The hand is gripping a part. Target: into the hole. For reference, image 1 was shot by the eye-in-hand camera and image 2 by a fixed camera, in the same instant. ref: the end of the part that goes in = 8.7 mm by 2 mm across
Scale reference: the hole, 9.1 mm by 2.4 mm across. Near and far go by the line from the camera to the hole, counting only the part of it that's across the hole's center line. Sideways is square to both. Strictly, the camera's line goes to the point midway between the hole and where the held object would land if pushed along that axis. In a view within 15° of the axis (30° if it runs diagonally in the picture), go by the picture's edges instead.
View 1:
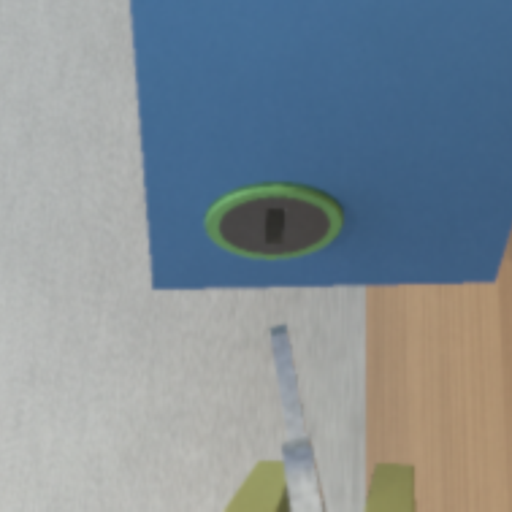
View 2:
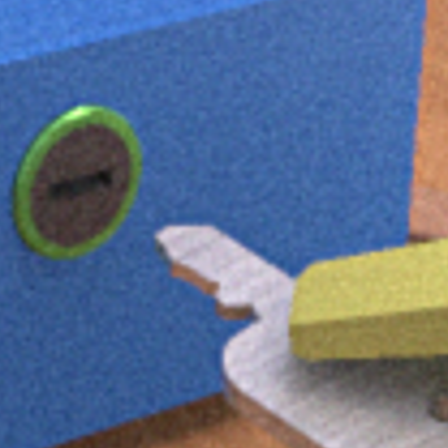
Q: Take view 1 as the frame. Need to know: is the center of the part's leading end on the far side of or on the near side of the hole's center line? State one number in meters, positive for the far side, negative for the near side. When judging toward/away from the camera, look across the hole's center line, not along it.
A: 0.0003
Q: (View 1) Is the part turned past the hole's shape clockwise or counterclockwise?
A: counterclockwise
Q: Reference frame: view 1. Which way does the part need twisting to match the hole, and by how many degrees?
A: Clockwise, 8°
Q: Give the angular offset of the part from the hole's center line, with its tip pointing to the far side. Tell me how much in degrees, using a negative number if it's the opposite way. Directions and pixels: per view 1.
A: 5
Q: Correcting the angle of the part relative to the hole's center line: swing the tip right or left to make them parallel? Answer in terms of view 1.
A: Right
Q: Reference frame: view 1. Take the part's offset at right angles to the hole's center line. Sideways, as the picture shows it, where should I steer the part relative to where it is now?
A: Further left
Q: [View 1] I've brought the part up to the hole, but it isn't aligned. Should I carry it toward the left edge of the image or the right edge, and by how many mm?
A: The left edge, 1.0 mm
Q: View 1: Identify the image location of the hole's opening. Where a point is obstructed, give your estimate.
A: (274, 226)
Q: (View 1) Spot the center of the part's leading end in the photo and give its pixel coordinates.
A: (279, 331)
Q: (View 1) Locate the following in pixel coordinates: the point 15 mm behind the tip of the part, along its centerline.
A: (299, 446)
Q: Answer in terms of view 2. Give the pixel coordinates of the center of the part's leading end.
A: (163, 236)
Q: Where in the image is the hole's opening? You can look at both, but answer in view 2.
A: (81, 185)
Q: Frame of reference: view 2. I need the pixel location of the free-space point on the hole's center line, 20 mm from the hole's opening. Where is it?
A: (199, 245)
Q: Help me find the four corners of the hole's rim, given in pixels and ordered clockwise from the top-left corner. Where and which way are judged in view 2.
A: (49, 184), (113, 167), (112, 186), (49, 204)
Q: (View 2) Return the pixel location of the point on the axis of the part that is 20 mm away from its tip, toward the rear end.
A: (298, 326)
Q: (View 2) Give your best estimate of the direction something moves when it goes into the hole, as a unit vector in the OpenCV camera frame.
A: [-0.57, -0.28, 0.77]
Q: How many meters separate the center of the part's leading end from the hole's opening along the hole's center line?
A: 0.0144 m
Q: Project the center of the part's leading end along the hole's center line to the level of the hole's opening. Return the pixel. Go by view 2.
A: (79, 194)
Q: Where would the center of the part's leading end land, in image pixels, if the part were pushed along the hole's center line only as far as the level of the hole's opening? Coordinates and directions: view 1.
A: (282, 227)
